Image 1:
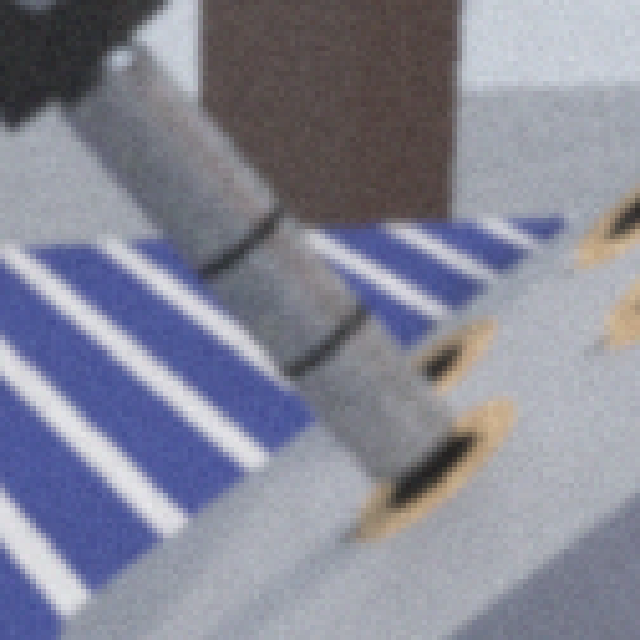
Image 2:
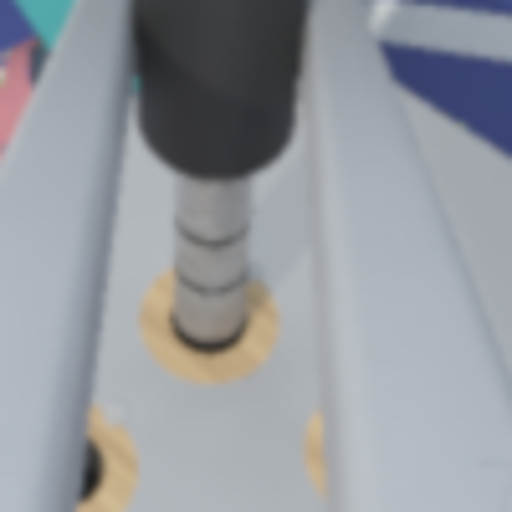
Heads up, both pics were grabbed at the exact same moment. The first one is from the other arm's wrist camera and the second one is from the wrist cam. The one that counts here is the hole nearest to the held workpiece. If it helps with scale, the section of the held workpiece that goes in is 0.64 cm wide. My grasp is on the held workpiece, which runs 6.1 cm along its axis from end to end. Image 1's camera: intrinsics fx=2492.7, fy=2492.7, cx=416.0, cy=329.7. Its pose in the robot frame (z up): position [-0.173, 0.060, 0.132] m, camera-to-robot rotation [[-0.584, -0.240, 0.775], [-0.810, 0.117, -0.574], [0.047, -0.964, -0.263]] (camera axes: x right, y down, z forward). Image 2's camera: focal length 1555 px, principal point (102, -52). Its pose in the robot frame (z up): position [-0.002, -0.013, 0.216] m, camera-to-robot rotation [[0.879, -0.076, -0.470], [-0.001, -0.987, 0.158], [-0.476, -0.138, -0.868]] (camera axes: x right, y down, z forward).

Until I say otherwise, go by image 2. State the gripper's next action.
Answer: It's lined up and straight, so push it straight in.
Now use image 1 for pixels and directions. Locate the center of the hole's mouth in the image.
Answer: (433, 470)
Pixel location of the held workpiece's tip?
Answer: (423, 459)
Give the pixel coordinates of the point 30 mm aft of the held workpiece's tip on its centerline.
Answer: (90, 65)
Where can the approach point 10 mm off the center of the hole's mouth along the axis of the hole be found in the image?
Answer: (325, 343)
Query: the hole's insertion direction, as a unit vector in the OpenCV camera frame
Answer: [0.62, 0.75, 0.22]
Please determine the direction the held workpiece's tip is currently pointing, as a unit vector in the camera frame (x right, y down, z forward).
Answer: [0.62, 0.75, 0.22]
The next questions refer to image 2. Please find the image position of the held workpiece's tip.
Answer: (209, 314)
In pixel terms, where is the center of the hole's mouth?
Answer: (209, 319)
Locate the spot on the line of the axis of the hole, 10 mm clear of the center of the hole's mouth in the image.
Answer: (211, 261)
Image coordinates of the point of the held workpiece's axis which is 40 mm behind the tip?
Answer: (219, 30)
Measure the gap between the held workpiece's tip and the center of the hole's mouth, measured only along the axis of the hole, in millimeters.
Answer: 1 mm
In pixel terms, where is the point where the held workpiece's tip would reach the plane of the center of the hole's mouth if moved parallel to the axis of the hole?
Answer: (209, 319)
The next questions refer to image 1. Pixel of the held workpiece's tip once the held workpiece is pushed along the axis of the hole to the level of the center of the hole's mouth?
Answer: (433, 470)
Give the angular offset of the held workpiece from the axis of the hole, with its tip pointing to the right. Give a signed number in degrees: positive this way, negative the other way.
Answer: 0
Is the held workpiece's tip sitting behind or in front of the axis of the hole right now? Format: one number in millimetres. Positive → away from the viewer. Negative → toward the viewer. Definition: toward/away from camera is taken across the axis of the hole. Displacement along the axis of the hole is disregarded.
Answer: 0
